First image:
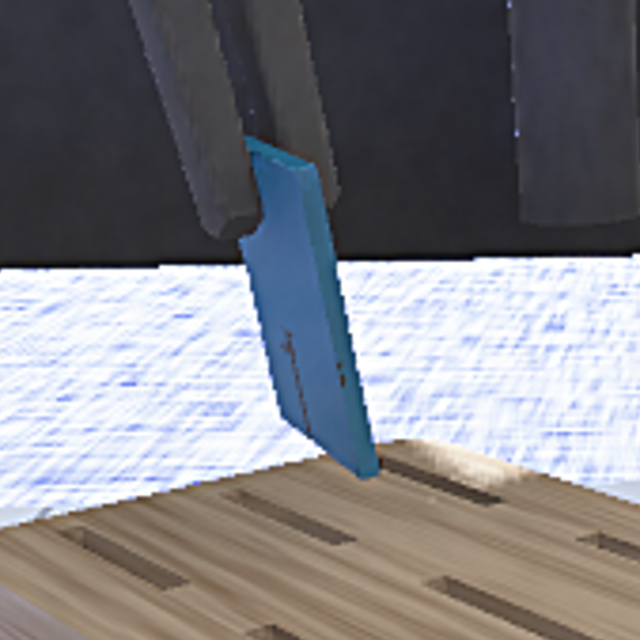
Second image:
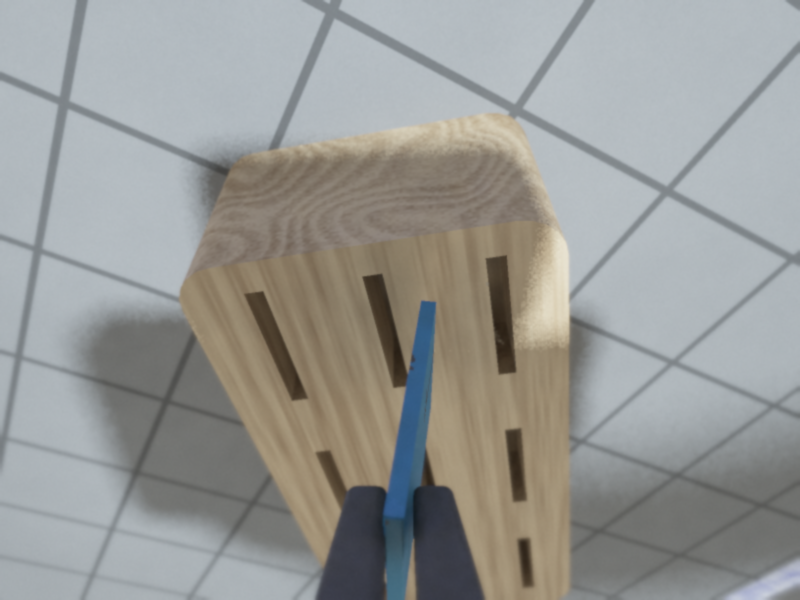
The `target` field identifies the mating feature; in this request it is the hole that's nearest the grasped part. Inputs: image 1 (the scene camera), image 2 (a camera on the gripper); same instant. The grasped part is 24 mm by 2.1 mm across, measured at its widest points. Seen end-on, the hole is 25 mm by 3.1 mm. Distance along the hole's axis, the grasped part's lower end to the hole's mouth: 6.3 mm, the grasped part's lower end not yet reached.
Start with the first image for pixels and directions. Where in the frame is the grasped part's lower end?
[328, 445]

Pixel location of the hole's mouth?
[284, 516]

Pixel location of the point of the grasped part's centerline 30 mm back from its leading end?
[267, 167]

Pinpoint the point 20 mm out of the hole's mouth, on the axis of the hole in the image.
[267, 326]

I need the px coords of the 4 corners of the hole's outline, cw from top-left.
[214, 494], [239, 488], [360, 539], [333, 546]

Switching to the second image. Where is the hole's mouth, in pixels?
[388, 335]

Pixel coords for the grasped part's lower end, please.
[426, 357]

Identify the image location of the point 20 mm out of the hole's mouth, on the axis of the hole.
[387, 437]

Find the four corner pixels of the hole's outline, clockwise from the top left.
[362, 276], [382, 273], [410, 386], [393, 388]

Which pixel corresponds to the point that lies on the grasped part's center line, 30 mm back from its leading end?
[397, 551]

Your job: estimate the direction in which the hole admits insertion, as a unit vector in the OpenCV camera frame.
[-0.01, -0.65, 0.76]

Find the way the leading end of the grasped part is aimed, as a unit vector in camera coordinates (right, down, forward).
[0.15, -0.68, 0.72]

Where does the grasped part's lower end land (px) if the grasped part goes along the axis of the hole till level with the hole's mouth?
[425, 329]

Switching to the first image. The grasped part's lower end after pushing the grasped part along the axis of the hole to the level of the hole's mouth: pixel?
[333, 503]

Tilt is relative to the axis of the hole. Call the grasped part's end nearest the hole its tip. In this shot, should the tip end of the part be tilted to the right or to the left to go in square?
It should be tilted to the left.

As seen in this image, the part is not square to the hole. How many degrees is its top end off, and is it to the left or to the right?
7 degrees, to the left

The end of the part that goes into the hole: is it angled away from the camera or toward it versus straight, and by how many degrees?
Away from the camera, 6°

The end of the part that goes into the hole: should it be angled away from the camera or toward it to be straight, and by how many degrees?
Toward the camera, 6°

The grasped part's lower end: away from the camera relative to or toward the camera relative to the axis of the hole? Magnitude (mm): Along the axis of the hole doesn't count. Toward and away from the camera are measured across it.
Away, 3.1 mm

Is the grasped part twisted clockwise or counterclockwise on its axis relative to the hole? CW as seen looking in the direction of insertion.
Clockwise

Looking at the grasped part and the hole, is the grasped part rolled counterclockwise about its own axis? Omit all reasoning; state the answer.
No
